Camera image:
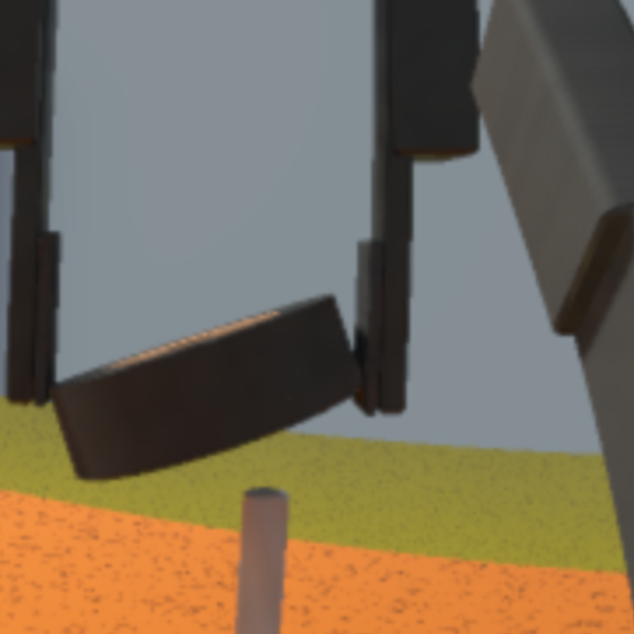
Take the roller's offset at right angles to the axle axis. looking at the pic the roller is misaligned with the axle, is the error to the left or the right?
to the left
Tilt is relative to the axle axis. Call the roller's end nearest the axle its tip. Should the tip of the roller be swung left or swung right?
It should be swung left.
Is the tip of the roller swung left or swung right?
It's swung right.
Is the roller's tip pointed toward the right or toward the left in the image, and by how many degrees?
Toward the right, 20.4°
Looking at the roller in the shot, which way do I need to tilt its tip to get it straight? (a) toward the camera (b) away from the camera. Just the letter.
b
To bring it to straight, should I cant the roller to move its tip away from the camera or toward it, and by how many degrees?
Tip away from the camera, 2.2°
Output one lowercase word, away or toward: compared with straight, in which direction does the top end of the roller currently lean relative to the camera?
away
